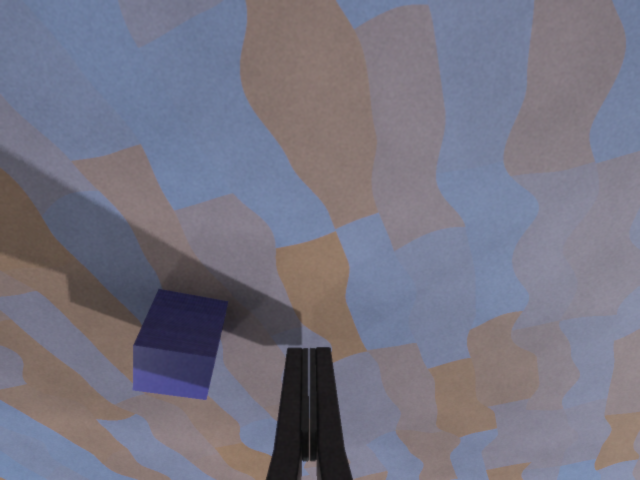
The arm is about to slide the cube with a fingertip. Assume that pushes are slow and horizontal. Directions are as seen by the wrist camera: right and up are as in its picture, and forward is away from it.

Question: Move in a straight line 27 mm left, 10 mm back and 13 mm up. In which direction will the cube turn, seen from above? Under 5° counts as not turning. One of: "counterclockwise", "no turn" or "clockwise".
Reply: counterclockwise

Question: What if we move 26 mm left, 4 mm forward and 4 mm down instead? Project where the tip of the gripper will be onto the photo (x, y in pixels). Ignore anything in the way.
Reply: (227, 371)
